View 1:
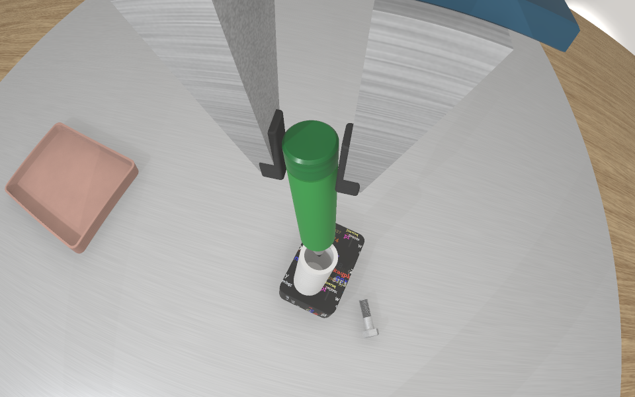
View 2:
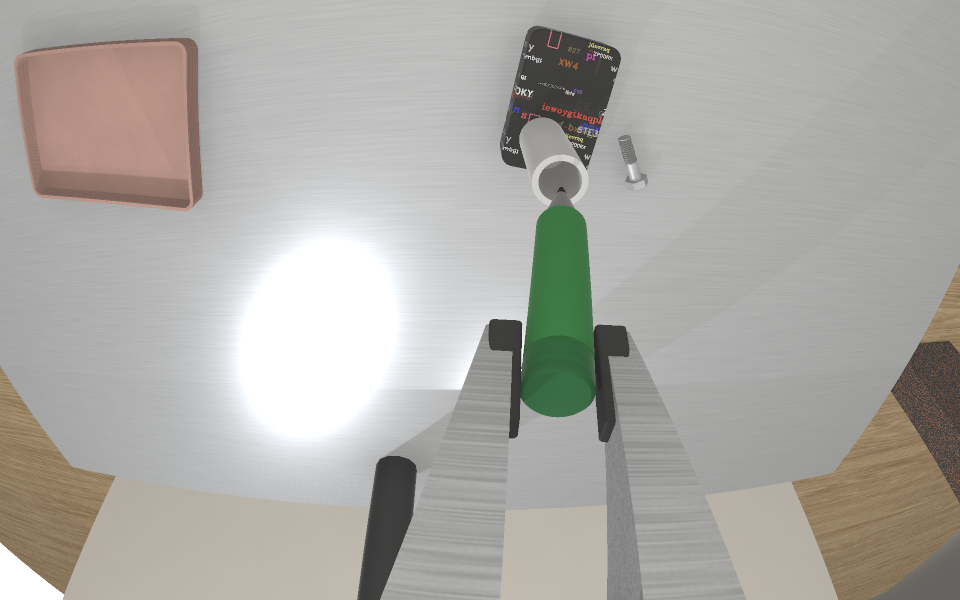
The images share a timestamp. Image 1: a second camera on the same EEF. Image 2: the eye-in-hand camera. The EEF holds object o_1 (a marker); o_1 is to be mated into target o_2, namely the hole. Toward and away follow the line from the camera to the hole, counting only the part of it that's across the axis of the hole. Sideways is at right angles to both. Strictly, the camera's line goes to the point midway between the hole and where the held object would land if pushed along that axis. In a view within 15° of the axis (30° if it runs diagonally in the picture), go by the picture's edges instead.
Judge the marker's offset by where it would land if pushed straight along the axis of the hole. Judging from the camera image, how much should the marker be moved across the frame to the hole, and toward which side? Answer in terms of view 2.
0.8 mm toward the right

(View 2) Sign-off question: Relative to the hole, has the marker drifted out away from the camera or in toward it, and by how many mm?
Out away from the camera, 1.0 mm

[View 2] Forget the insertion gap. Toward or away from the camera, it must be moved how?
Toward the camera

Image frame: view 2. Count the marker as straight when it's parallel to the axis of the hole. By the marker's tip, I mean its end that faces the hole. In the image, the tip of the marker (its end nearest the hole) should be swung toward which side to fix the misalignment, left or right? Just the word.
left

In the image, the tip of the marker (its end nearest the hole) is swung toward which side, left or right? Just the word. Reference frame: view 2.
right
